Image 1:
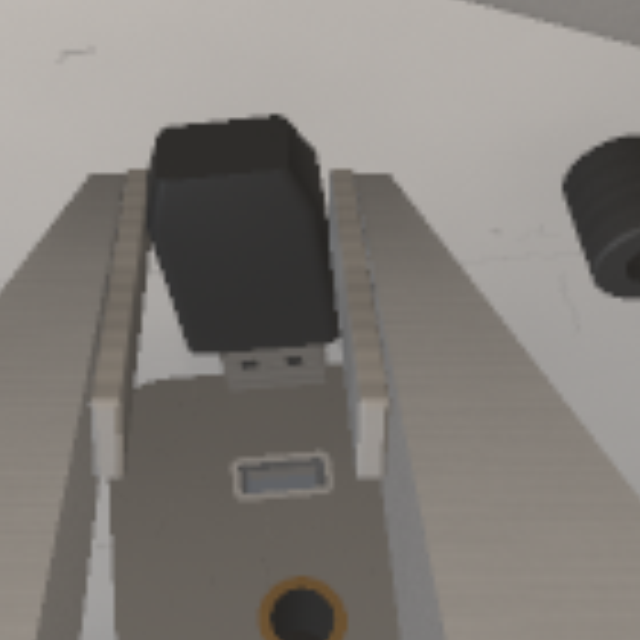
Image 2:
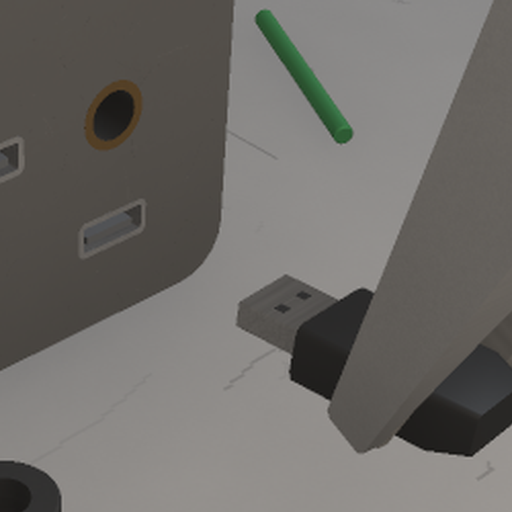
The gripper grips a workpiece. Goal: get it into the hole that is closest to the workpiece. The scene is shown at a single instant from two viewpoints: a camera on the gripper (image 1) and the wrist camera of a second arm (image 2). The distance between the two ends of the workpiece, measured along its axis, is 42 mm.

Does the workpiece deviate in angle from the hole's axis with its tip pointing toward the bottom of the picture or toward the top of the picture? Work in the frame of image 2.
Down

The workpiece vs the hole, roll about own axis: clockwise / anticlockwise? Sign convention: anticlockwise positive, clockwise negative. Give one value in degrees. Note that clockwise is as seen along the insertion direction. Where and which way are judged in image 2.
-6

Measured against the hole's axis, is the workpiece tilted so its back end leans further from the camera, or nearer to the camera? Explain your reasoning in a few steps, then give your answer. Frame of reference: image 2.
Tip at [260, 299]
30 mm back along its center line: [427, 384]
If it were straight, that would be at [407, 397]
The difference has a component of 11.7 px further from the camera
At about 3.33 px/mm, that's 11.7 / 3.33 = 3.5 mm
Its back end leans asin(3.5 / 30) = 7° that way, so its tip points nearer to the camera
Final answer: Further
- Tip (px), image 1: [278, 372]
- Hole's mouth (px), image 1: [282, 475]
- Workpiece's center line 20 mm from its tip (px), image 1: [253, 275]
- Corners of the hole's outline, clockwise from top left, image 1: [238, 464], [322, 457], [327, 486], [241, 494]
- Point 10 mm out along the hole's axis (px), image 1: [284, 440]
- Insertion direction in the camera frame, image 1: [0.00, 0.65, 0.76]
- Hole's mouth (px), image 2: [112, 228]
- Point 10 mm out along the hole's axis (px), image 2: [152, 255]
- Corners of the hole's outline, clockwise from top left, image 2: [83, 229], [141, 203], [140, 227], [83, 254]
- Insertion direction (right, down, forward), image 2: [-0.63, -0.51, 0.59]
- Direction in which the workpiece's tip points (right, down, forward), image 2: [-0.75, -0.44, 0.50]
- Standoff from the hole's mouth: 32.8 mm
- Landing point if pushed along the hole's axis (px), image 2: [121, 206]
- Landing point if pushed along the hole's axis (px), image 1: [272, 499]

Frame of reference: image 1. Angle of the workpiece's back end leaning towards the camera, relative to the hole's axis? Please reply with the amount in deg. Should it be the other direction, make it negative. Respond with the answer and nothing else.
1
